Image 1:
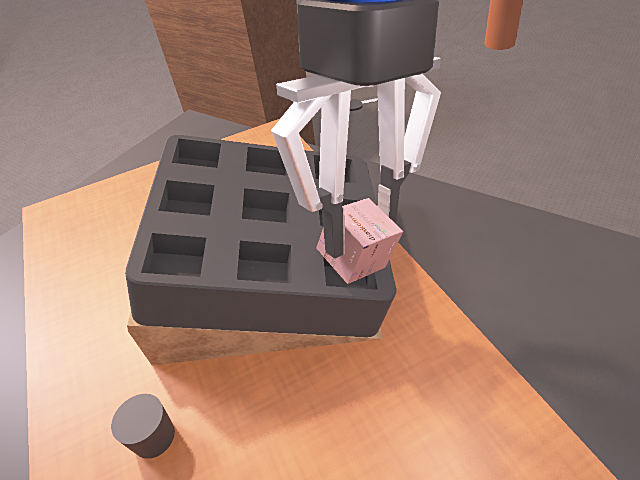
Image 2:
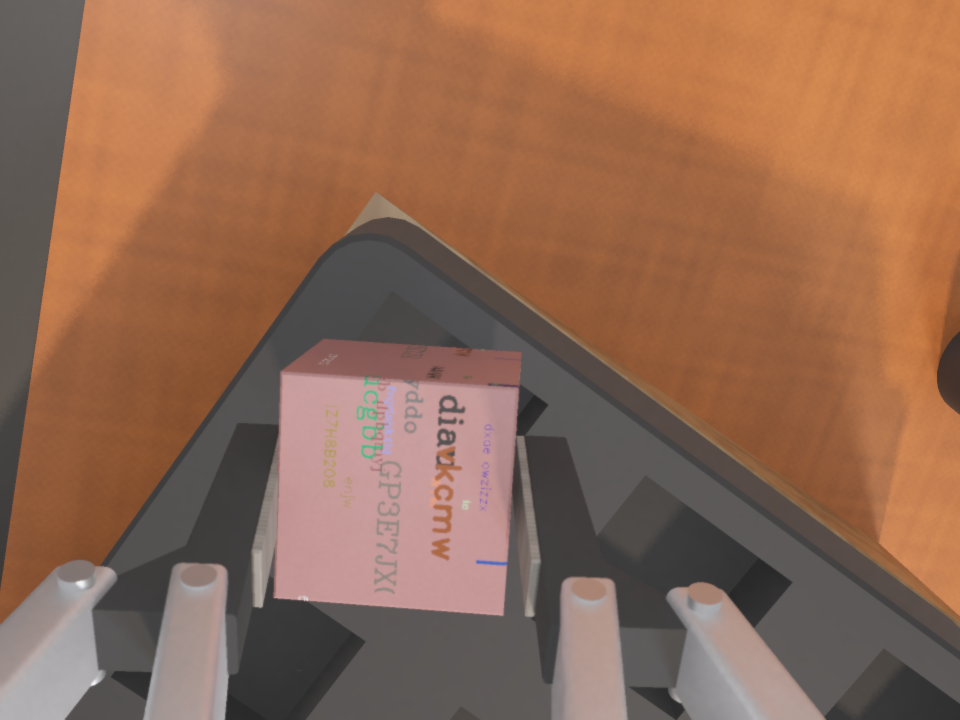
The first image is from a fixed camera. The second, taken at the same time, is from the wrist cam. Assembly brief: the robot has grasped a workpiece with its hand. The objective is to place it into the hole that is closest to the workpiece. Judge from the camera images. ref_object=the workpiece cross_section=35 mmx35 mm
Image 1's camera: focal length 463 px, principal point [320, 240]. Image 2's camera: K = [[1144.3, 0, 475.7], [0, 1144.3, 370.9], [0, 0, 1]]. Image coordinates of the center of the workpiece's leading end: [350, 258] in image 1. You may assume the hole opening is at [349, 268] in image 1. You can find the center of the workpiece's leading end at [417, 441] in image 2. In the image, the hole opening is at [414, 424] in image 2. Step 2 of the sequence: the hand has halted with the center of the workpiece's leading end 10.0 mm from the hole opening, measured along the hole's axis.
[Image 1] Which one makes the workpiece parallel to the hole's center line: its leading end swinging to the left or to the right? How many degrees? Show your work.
Leading end at [350, 258]
30 mm back along its center line: [364, 226]
If it were straight, that would be at [361, 226]
The difference has a component of 2.5 px to the right
At about 1.56 px/mm, that's 2.5 / 1.56 = 1.6 mm
Its rear end leans asin(1.6 / 30) = 3° that way, so its leading end points to the left
Final answer: Right, 3°
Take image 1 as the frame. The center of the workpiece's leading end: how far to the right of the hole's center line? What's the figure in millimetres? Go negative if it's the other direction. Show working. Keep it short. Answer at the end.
Leading end at [350, 258], hole at [349, 268]
Gap along the axis ≈ 10.0 mm
Pushed straight in, it lands at [347, 268]
Its miss has a component of 1.8 px to the left
Scale that way ≈ 1.43 px/mm
Offset = 1.8 / 1.43 = 1.3 mm
Final answer: -1.3
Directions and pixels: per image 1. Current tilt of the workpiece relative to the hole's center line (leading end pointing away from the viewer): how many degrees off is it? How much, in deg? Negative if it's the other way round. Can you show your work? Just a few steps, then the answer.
Leading end at [350, 258]
30 mm back along its center line: [364, 226]
If it were straight, that would be at [361, 226]
The difference has a component of 0.6 px away from the viewer
At about 1.0 px/mm, that's 0.6 / 1.0 = 0.6 mm
Its rear end leans asin(0.6 / 30) = 1° that way, so its leading end points toward the viewer
Final answer: -1
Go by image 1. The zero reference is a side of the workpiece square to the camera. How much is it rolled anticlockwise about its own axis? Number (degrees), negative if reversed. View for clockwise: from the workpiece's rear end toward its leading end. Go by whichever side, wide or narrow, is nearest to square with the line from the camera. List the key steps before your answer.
Across its leading end, its midline runs from [335, 241] to [366, 275]
Square to the camera, that would run from [327, 248] to [374, 268]
So it's rolled about 34° clockwise
Final answer: -34
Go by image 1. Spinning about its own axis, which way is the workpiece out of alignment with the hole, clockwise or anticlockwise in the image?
It's out anticlockwise.
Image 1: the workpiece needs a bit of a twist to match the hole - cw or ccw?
cw
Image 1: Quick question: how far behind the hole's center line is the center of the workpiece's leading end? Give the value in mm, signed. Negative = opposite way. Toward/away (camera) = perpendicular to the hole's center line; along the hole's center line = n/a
-0.6
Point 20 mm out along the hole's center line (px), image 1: [356, 248]
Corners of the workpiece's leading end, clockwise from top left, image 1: [316, 248], [353, 234], [385, 267], [347, 284]
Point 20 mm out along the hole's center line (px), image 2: [407, 452]
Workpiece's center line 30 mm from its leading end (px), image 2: [397, 486]
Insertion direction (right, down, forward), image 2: [0.00, -0.20, 0.98]
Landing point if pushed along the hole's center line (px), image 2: [420, 427]
